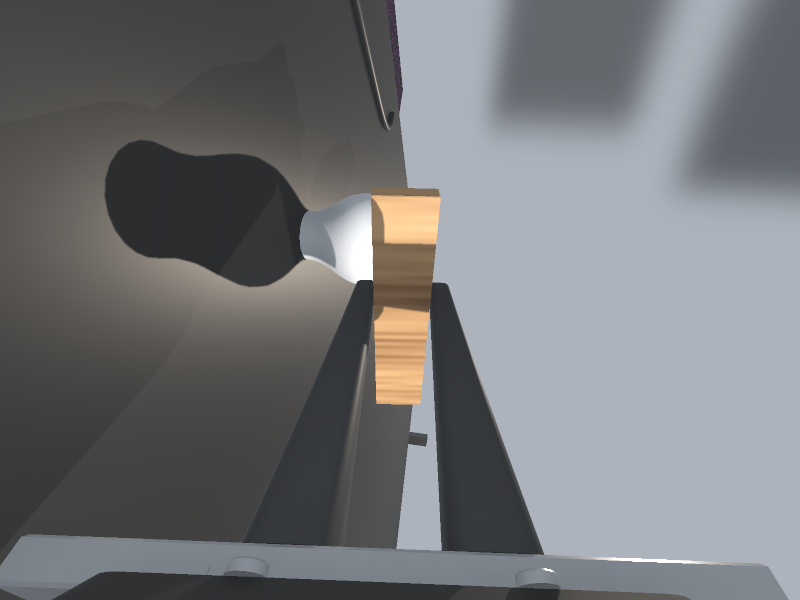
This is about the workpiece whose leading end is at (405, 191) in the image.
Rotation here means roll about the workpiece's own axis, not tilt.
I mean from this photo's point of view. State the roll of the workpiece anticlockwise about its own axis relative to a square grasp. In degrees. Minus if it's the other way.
+2
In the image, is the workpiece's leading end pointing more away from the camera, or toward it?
toward
